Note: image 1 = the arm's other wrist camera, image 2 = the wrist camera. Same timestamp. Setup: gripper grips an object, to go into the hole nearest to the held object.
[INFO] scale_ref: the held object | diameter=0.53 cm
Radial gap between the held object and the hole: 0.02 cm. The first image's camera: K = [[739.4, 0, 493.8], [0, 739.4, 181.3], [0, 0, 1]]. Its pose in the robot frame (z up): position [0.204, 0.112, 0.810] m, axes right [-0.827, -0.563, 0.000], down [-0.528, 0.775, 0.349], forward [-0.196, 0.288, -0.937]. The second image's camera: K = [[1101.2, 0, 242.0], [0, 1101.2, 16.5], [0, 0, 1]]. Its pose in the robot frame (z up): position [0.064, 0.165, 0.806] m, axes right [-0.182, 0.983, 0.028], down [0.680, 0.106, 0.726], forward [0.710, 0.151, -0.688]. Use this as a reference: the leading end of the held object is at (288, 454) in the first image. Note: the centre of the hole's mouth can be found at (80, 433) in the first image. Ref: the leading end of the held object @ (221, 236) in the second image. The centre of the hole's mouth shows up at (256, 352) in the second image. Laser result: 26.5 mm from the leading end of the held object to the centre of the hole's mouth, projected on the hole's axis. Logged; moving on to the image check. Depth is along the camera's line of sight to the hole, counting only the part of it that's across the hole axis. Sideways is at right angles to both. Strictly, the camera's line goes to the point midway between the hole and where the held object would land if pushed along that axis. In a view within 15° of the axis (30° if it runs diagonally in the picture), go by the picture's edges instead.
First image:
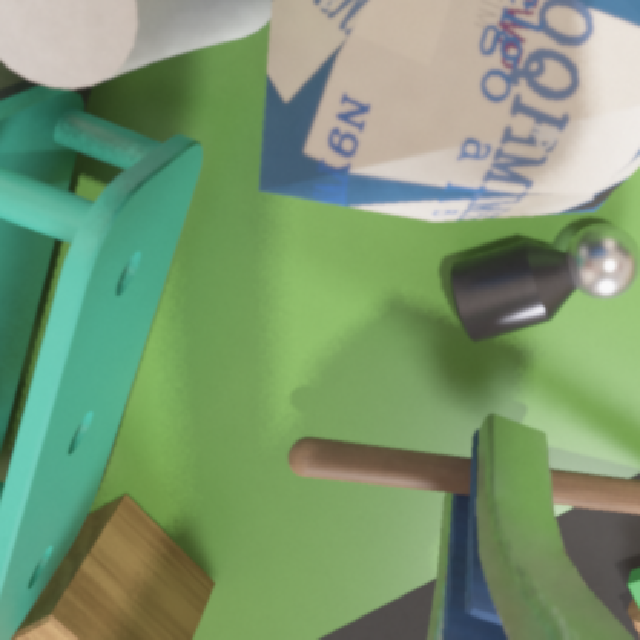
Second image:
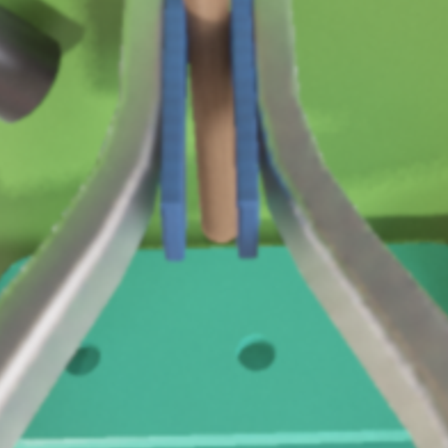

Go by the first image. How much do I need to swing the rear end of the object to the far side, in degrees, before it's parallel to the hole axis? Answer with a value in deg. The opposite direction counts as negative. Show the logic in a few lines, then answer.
If it were straight, the object would be seen about 91° from end-on
It's seen about 100° from end-on
Its rear end leans 100 - 91 = 9° to the far side, so its tip points to the near side
=> -9
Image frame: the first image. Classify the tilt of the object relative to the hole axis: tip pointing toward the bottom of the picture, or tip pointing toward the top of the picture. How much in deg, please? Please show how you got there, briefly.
Tip at (288, 454)
50 mm back along its center line: (593, 491)
If it were straight, that would be at (607, 563)
The difference has a component of 67.2 px toward the top of the picture
At about 6.88 px/mm, that's 67.2 / 6.88 = 9.8 mm
Its rear end leans asin(9.8 / 50) = 11° that way, so its tip points toward the bottom of the picture
=> 11° down
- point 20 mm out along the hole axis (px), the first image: (226, 481)
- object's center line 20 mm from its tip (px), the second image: (213, 115)
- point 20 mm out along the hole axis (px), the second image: (257, 283)
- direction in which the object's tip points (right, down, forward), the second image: [0.04, 0.84, 0.53]
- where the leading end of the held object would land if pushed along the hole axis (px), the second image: (224, 332)
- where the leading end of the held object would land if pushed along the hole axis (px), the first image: (101, 390)
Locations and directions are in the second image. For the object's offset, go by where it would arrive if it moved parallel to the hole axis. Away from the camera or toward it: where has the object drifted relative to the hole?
Away from it
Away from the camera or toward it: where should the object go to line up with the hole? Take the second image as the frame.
Toward it
